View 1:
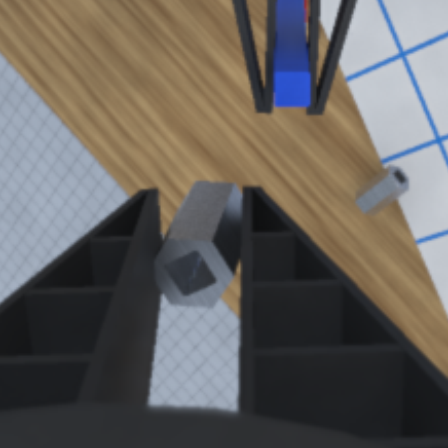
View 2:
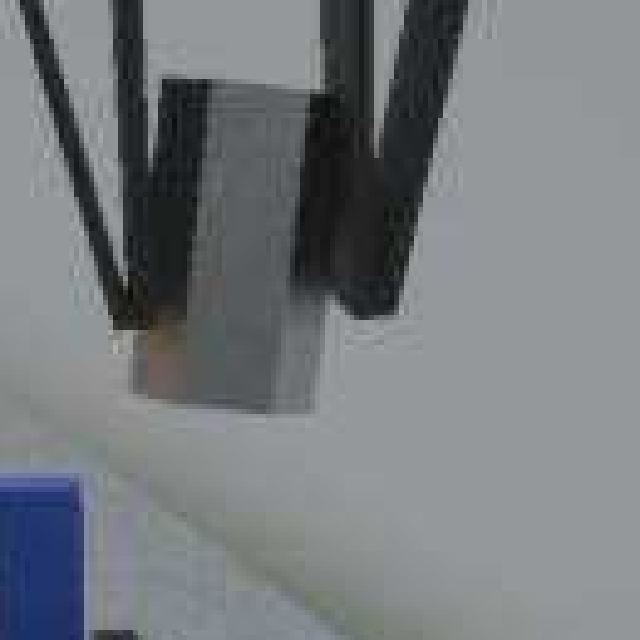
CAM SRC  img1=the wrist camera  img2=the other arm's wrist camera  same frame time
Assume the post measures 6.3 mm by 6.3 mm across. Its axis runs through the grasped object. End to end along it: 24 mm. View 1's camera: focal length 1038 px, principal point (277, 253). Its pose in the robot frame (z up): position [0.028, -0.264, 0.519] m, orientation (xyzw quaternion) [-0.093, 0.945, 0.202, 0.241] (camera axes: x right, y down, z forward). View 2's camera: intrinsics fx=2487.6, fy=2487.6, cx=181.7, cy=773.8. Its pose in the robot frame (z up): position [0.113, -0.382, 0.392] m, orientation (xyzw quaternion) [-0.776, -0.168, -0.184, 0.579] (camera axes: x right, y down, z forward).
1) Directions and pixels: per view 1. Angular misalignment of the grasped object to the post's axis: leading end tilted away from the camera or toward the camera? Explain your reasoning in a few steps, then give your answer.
Leading end at (216, 212)
20 mm back along its center line: (195, 262)
If it were straight, that would be at (209, 258)
The difference has a component of 5.7 px away from the camera
At about 5.36 px/mm, that's 5.7 / 5.36 = 1.1 mm
Its back end leans asin(1.1 / 20) = 3° that way, so its leading end points toward the camera
=> toward
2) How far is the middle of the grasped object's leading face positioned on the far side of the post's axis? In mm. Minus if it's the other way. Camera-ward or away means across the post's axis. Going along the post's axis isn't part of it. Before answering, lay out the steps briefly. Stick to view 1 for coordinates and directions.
View 1: leading end at (216, 212), post at (292, 89)
View 2: leading end at (221, 403), post at (35, 481)
Let g be the gap along the axis, d the offset away from view 1's camera, and s the offset to the right in view 1
s ≈ -11.9 mm
In view 1 it looks 22.1 mm out along the axis: 0.28 g + 0.95 d + 0.11 s = 22.1
In view 2 it looks 5.8 mm out along the axis: 0.99 g + 0.16 d + 0.02 s = 5.8
Solving: g = 2.2 mm, d = 24.0 mm
=> 24.0
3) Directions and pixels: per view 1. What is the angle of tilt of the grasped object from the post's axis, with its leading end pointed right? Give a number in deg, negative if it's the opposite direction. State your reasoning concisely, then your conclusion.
Leading end at (216, 212)
20 mm back along its center line: (195, 262)
If it were straight, that would be at (209, 258)
The difference has a component of 13.5 px left
At about 5.97 px/mm, that's 13.5 / 5.97 = 2.3 mm
Its back end leans asin(2.3 / 20) = 7° that way, so its leading end points right
=> 7
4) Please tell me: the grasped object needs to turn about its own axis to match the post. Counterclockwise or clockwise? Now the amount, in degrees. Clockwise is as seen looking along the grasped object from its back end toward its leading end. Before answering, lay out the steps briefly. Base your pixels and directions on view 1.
Across its leading end, its midline runs from (197, 181) to (234, 241)
Matched to the post, that would run from (214, 178) to (217, 244)
So it's rolled about 28° counterclockwise
=> 28° clockwise
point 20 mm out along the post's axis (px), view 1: (292, 124)
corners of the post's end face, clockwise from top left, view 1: (273, 72), (309, 71), (310, 106), (274, 107)
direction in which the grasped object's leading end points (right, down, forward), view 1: [0.12, -0.46, 0.88]
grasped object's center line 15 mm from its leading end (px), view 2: (243, 206)
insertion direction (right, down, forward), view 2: [0.01, 0.96, 0.27]
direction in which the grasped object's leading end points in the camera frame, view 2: [-0.11, 0.97, 0.23]
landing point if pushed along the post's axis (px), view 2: (221, 433)
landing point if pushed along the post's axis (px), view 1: (216, 207)
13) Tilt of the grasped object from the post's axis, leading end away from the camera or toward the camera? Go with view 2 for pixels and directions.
toward
